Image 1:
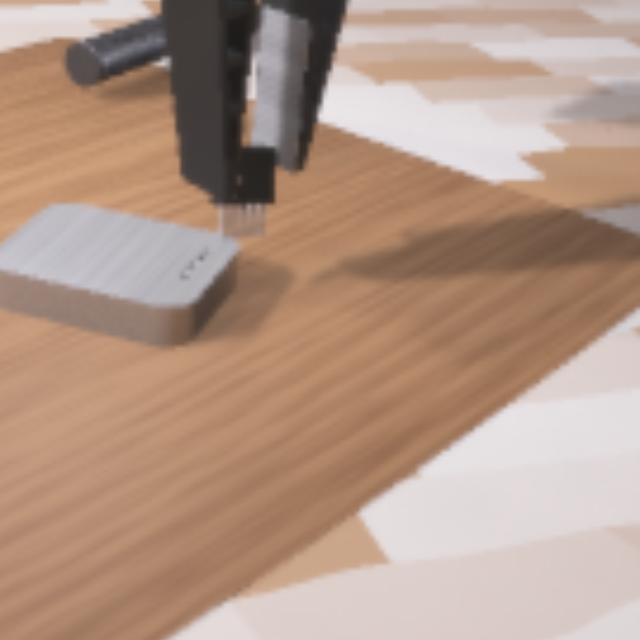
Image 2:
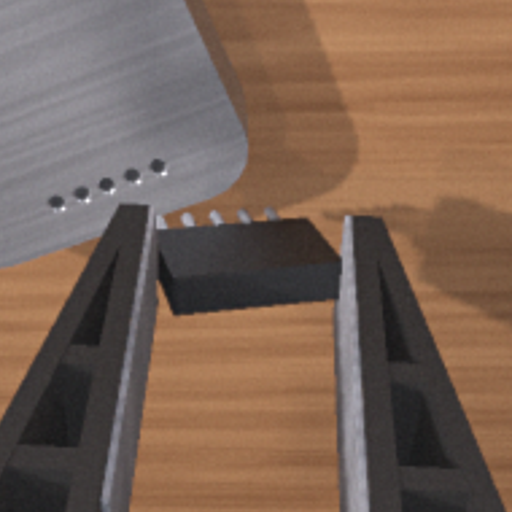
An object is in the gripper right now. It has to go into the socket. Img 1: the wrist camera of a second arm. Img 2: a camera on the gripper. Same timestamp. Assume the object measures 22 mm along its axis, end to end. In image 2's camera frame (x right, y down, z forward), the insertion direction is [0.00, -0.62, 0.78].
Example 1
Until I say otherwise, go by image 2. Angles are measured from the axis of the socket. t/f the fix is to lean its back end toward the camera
false
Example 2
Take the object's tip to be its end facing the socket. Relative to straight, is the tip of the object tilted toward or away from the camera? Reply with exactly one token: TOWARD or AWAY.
AWAY
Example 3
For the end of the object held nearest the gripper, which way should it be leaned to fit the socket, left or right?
left
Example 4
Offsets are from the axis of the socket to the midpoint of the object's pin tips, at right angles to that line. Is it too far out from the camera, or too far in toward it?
Too far out from the camera, 0.8 mm.
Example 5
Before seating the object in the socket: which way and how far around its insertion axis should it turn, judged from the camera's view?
counterclockwise 24°
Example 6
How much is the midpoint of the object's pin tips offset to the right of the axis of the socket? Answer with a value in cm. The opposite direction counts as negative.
1.36
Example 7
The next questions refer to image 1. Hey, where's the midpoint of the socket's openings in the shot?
(196, 263)
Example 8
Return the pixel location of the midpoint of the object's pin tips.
(241, 237)
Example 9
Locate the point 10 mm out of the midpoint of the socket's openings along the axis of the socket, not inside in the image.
(198, 224)
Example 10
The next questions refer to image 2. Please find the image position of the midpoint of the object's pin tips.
(214, 216)
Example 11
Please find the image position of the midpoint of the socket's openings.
(106, 185)
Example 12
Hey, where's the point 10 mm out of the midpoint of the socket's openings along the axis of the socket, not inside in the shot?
(99, 232)
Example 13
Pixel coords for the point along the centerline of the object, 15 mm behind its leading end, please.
(244, 263)
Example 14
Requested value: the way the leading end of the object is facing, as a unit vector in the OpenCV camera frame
[-0.22, -0.40, 0.89]
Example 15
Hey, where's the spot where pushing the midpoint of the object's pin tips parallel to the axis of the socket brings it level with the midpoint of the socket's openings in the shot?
(214, 200)
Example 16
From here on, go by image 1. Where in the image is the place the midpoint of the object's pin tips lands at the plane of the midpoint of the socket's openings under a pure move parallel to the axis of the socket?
(240, 250)
